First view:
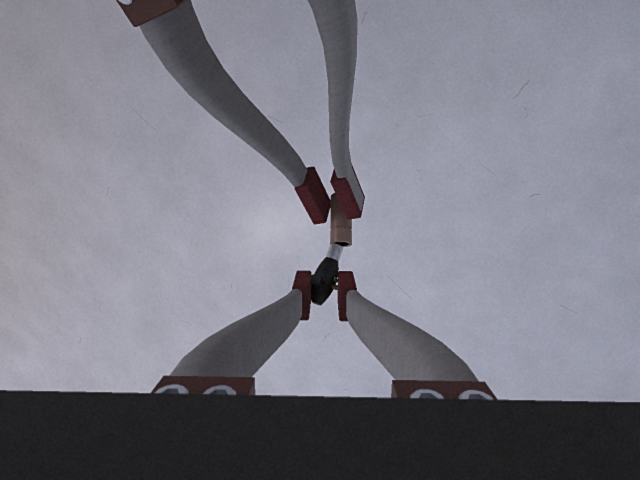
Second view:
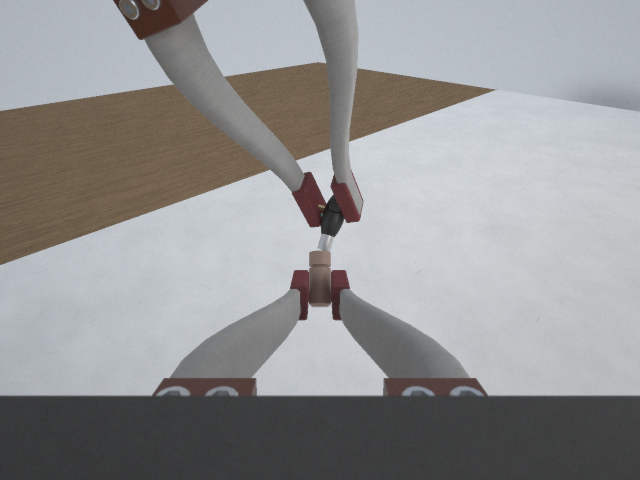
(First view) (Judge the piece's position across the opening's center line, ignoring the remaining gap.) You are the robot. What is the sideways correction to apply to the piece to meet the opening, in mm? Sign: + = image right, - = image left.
+2 mm

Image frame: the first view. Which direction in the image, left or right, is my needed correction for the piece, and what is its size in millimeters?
Right, 2 mm

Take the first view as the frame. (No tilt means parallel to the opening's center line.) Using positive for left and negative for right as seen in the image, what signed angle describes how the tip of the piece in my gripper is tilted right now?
-18°
